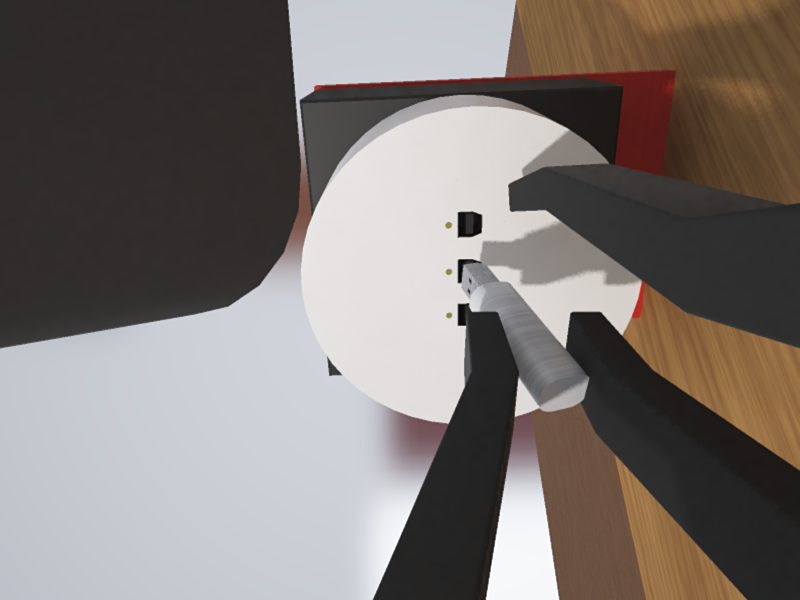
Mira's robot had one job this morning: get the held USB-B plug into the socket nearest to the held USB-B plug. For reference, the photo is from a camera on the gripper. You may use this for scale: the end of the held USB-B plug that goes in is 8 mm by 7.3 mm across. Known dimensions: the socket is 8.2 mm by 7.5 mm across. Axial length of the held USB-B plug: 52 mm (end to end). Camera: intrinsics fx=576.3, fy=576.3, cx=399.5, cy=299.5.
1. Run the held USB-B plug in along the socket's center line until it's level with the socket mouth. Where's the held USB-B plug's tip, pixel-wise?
[469, 260]

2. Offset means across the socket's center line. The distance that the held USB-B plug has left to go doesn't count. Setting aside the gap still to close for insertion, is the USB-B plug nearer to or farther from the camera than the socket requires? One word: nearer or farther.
nearer

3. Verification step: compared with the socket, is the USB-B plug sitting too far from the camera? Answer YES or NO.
NO

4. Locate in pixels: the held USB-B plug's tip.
[473, 274]

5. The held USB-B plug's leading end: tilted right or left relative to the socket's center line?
left

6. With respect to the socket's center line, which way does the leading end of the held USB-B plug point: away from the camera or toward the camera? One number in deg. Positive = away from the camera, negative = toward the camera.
-16.1

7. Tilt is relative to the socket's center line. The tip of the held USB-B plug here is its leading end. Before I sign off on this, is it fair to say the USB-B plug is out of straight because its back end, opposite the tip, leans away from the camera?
Yes

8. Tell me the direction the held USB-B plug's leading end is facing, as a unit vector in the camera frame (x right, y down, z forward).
[-0.30, -0.56, 0.78]

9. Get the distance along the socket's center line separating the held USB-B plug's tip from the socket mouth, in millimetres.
11.8 mm

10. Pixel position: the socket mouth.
[469, 271]

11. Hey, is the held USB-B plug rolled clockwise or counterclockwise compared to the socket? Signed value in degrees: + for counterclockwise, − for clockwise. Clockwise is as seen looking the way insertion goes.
-2.4
